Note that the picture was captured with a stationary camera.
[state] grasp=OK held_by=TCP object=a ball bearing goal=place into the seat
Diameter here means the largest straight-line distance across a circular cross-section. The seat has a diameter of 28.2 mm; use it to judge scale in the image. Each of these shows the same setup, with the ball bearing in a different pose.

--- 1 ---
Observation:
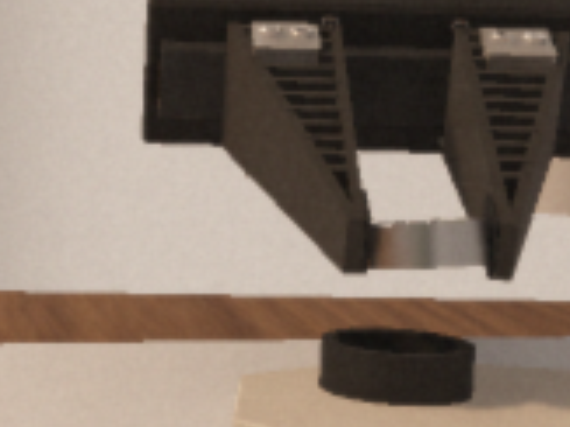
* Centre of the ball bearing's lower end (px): [428, 266]
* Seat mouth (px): [397, 341]
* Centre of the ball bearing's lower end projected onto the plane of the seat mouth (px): [423, 345]
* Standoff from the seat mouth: 18.6 mm

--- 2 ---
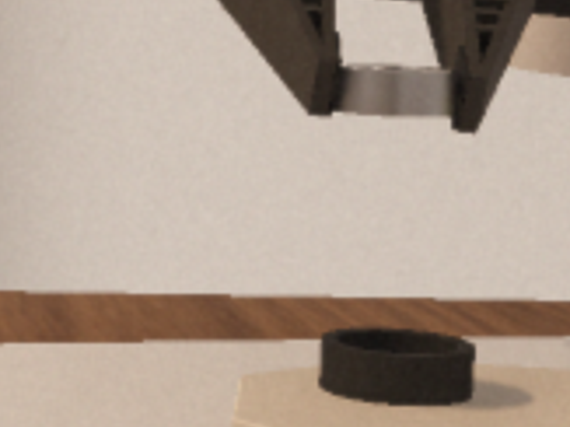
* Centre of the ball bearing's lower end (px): [394, 113]
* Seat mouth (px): [397, 341]
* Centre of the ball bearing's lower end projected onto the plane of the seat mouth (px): [381, 341]
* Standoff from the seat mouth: 53.7 mm

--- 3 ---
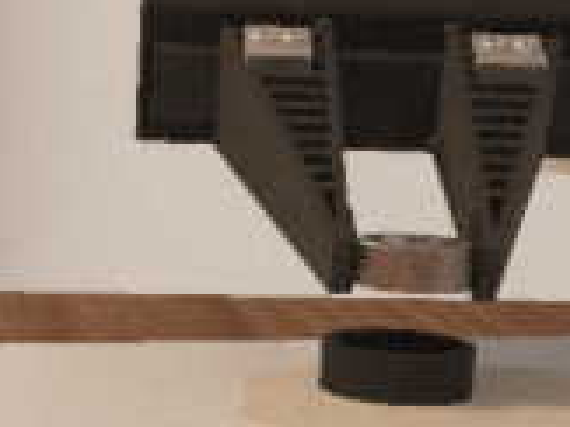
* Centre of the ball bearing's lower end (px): [410, 284]
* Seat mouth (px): [397, 341]
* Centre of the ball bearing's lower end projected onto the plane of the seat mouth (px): [407, 341]
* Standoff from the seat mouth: 13.4 mm

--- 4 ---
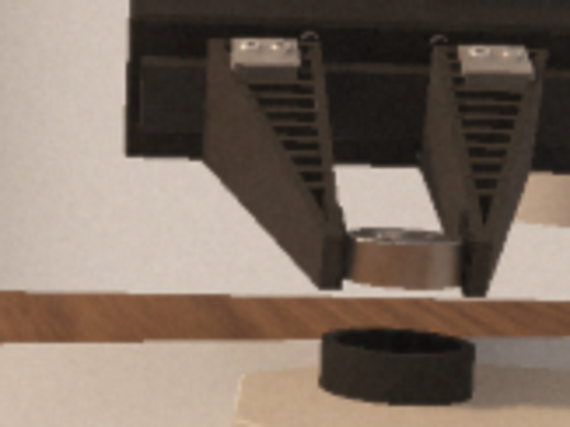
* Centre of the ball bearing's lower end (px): [401, 280]
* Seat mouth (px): [397, 341]
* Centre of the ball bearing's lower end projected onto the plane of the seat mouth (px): [397, 341]
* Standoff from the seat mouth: 14.6 mm

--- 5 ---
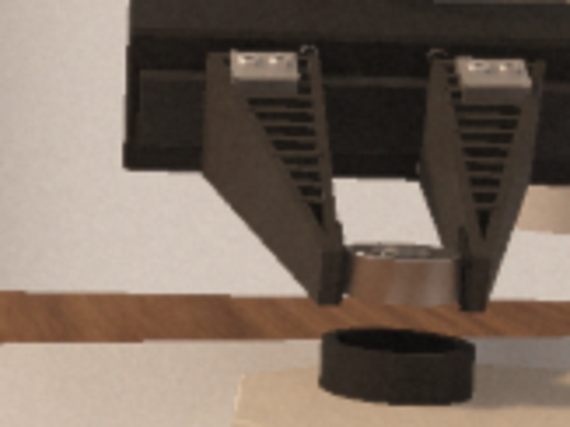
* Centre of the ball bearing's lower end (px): [400, 295]
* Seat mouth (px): [397, 341]
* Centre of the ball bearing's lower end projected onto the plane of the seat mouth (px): [397, 341]
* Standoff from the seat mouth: 11.0 mm

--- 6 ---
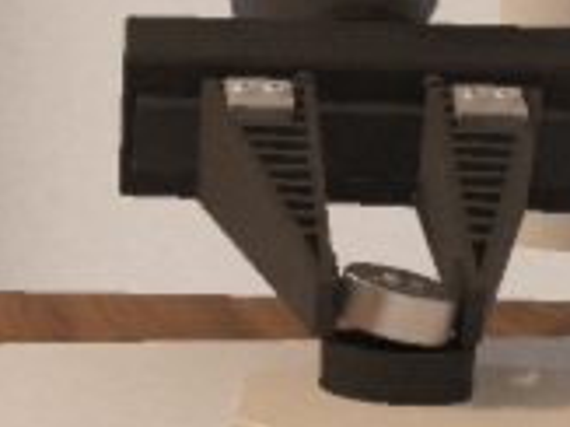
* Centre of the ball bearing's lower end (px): [391, 323]
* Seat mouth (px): [397, 341]
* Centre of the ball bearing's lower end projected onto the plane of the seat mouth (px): [390, 342]
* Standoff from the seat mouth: 4.4 mm
